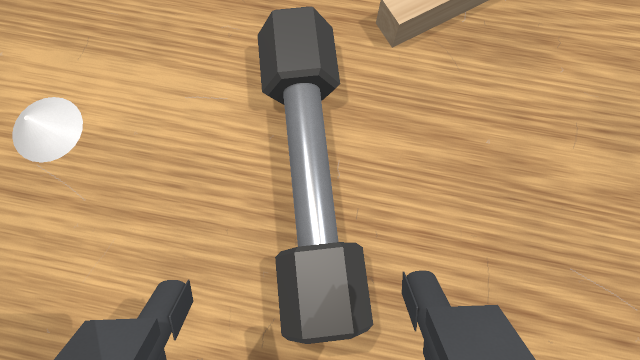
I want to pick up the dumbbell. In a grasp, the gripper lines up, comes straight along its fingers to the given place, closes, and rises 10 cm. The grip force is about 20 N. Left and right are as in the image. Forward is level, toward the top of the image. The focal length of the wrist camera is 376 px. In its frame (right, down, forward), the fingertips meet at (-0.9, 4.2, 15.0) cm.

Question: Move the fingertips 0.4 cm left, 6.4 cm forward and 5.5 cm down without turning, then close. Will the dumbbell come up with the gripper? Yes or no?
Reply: No

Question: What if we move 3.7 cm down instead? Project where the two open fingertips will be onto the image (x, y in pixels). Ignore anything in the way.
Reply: (216, 287) and (386, 281)

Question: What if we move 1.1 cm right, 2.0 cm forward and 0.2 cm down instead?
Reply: (222, 240) and (423, 232)

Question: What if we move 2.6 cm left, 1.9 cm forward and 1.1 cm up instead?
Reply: (117, 240) and (337, 232)

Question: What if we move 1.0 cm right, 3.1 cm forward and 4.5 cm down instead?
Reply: (242, 227) and (399, 221)
